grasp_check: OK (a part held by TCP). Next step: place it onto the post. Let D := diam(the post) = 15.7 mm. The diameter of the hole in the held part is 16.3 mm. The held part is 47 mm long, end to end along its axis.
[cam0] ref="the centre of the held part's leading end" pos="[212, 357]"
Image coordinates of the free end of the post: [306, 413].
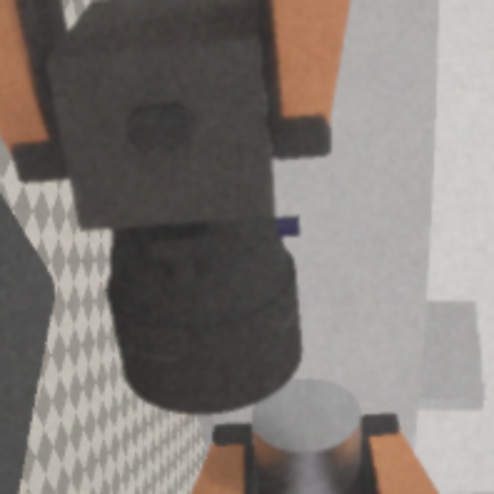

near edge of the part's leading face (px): [213, 416]
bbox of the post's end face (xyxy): [251, 378, 360, 452]
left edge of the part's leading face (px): [123, 366]
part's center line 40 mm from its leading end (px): [171, 76]
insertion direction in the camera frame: [0.08, 0.88, 0.47]
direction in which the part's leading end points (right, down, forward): [0.10, 0.89, 0.45]
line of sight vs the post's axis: 48°
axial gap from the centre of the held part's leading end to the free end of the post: 11.0 mm
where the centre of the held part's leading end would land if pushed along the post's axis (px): [220, 417]
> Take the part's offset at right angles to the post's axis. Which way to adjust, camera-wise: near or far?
Near.
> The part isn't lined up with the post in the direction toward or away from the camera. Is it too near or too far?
Too far
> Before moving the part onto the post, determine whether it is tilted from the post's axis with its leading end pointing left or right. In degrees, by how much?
right, 1°
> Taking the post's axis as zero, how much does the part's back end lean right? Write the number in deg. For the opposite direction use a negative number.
-1
